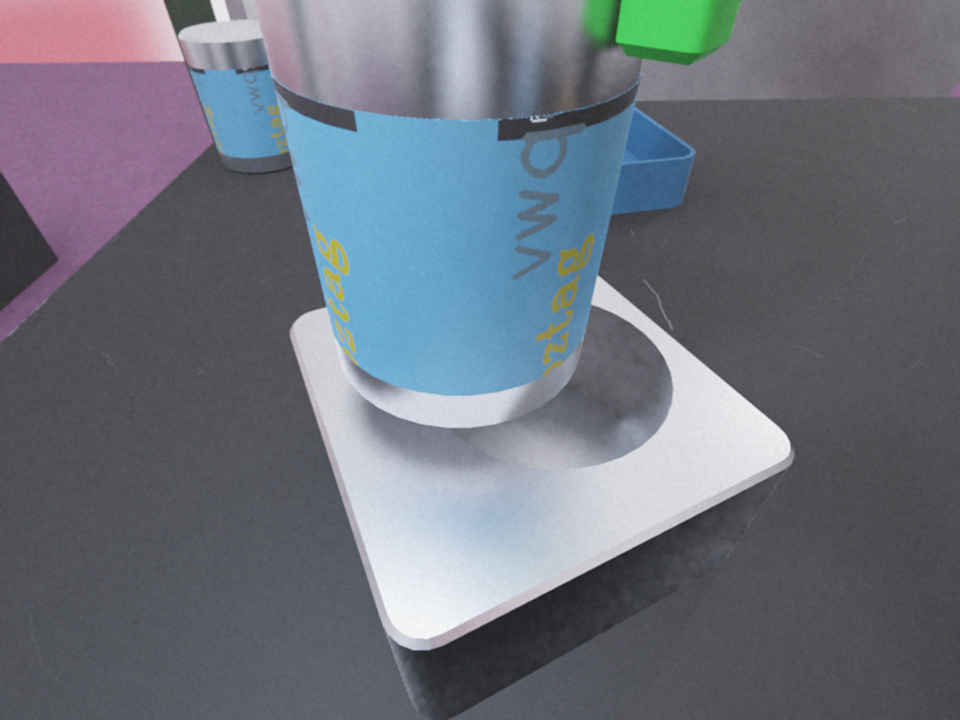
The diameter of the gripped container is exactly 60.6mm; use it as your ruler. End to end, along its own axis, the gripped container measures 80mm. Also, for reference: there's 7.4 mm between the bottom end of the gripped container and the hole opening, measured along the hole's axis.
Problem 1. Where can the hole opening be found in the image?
x=546, y=367

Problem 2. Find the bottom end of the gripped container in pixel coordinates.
x=460, y=339

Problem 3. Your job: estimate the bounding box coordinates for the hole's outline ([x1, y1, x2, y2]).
[423, 296, 672, 469]

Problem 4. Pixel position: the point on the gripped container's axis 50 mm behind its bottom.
x=458, y=139

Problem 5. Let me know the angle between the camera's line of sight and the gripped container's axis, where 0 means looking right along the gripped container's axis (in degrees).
48.3°

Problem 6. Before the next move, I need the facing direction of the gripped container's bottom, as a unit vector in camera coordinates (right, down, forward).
[-0.02, 0.72, 0.69]

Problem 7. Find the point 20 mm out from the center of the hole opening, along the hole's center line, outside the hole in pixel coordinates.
x=552, y=305

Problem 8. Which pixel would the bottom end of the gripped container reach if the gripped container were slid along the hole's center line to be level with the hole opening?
x=461, y=360

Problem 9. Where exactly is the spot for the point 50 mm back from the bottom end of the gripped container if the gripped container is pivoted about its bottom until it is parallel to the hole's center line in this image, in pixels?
x=450, y=137

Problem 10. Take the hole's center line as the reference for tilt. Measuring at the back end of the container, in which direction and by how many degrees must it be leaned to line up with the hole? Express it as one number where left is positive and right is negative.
+1.8°

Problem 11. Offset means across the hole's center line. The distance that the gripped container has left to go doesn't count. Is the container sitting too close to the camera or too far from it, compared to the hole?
Too far

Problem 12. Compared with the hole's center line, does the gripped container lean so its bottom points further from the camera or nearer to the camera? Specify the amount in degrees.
Further, 1.3°

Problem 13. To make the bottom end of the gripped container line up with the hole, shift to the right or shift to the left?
Right
